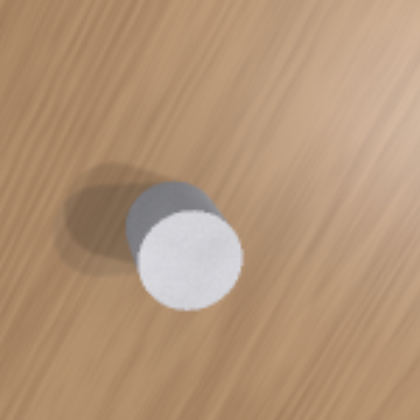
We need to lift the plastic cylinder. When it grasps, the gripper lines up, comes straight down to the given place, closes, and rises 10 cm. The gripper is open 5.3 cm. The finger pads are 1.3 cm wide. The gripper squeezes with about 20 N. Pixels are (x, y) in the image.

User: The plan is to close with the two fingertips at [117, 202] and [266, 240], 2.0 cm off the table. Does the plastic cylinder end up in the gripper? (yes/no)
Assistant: yes
